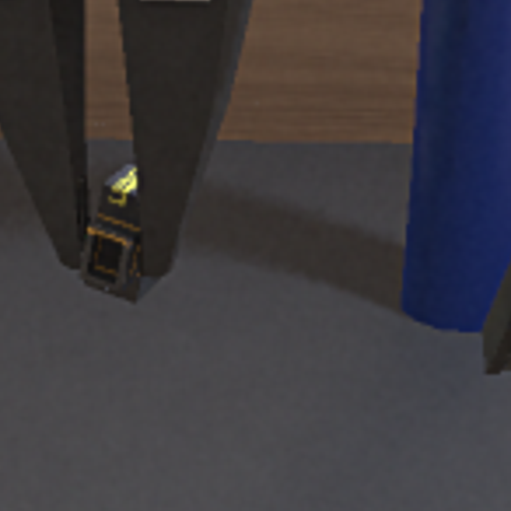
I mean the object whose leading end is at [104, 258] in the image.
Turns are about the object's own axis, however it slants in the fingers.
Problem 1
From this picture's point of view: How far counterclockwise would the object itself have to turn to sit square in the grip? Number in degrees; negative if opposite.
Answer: 14.6

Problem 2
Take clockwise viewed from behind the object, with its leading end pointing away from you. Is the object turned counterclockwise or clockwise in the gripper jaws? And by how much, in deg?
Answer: Counterclockwise, 14.6°

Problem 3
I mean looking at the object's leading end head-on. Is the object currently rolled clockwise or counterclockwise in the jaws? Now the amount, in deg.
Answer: Clockwise, 14.6°
